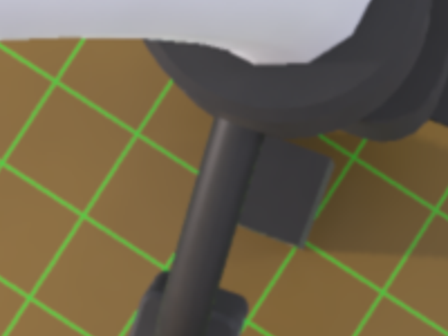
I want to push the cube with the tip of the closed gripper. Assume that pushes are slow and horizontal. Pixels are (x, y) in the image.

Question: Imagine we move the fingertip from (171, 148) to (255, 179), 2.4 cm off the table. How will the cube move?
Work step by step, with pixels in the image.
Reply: In the image, it goes mostly right.
The center of mass is at (273, 188).
The push's line passes through the center of mass.
Pushing right, through the center of mass, slides it with almost no turn.
Answer: It slides along with almost no turn.
